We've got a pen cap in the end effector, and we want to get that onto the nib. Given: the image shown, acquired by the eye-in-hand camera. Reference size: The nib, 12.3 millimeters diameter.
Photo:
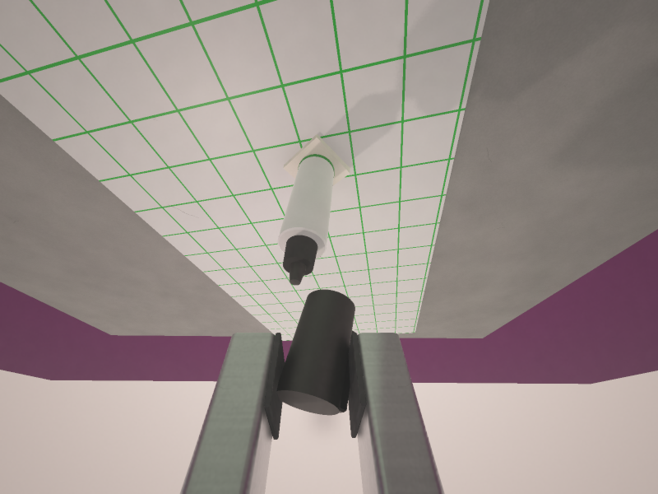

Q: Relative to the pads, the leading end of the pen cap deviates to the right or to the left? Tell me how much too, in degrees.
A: 13.5° right

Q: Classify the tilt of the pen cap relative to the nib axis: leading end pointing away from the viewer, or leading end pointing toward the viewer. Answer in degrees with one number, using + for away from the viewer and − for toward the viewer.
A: 3.2

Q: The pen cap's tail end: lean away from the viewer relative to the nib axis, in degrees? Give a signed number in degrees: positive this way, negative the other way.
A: -3.2

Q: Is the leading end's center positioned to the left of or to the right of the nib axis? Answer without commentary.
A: right

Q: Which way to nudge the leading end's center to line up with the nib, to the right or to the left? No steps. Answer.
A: left

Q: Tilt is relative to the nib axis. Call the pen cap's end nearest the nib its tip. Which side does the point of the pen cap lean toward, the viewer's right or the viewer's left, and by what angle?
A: The viewer's right, 8.8°

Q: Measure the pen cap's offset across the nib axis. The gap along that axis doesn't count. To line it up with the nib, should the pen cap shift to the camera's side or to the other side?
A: the camera's side

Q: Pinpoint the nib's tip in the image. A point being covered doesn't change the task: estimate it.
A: (295, 282)

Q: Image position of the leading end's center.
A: (330, 304)

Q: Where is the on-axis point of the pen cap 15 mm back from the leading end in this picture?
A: (319, 348)

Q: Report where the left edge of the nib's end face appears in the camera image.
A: (289, 281)

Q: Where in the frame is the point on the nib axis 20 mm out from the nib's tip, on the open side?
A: (283, 341)

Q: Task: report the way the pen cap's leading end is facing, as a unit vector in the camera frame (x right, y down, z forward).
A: [0.21, -0.67, 0.71]

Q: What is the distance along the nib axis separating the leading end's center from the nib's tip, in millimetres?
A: 6.1

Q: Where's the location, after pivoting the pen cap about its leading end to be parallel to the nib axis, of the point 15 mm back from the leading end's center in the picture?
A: (327, 351)

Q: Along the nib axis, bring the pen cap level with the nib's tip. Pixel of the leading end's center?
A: (331, 288)
